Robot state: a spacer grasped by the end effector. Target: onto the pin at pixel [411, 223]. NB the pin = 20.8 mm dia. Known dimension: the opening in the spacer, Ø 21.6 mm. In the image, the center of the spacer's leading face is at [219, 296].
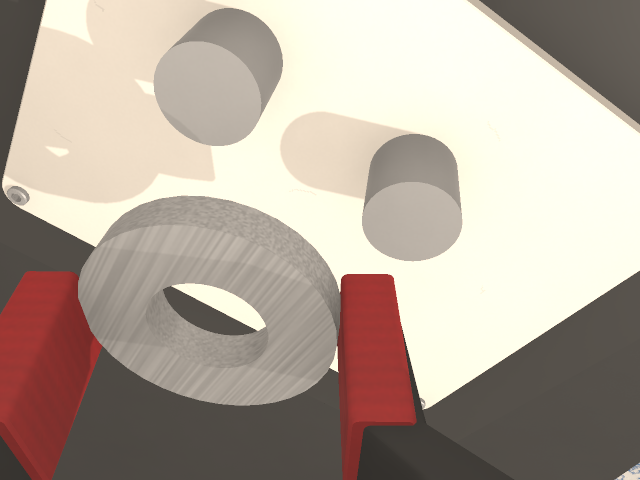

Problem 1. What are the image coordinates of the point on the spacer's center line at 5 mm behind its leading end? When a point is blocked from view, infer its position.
[211, 316]
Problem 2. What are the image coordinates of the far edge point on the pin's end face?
[398, 259]
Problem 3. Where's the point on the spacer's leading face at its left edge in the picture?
[99, 270]
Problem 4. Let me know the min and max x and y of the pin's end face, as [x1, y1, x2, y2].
[361, 181, 462, 261]
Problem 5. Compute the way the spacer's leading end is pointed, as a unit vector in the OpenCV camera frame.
[0.13, -0.63, 0.77]
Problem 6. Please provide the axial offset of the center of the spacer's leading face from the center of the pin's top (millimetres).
24.5
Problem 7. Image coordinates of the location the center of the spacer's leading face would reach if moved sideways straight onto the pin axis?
[408, 308]
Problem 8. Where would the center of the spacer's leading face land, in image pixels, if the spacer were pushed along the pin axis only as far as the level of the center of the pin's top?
[252, 217]
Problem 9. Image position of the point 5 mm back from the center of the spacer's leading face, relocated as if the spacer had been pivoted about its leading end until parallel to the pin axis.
[211, 316]
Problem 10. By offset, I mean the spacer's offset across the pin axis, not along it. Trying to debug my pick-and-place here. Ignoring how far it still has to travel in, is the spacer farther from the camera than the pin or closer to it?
Farther
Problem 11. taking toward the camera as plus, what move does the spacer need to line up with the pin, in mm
+7.9 mm
